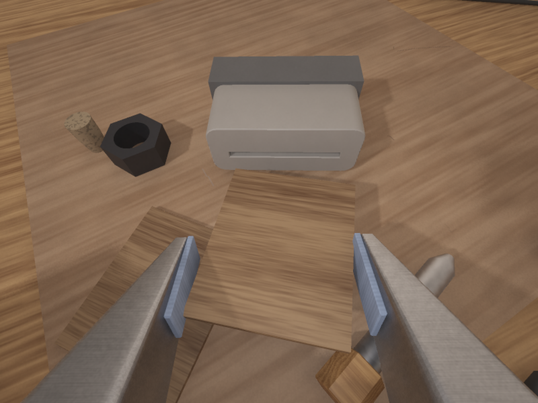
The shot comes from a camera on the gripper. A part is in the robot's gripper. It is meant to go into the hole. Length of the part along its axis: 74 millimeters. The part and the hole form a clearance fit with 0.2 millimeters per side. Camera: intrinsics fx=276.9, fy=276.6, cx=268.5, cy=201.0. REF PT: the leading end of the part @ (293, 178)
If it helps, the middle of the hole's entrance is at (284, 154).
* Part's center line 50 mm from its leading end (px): (275, 271)
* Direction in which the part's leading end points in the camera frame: [0.20, -0.80, 0.57]
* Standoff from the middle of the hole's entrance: 18.5 mm
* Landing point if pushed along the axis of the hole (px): (293, 150)
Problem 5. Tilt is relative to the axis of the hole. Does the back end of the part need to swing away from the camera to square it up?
Yes
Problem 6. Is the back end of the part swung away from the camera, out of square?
No
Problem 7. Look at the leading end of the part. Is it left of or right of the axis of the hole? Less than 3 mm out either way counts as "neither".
Right
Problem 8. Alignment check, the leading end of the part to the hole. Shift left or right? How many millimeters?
Left, 4.9 mm
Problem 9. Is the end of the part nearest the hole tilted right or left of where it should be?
right
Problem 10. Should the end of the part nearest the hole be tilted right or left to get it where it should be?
left
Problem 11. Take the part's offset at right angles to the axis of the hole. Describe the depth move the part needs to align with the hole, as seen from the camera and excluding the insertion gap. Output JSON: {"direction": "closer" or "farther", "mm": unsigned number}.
{"direction": "farther", "mm": 3.9}
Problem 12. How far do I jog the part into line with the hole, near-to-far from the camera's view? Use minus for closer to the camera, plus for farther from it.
+3.9 mm
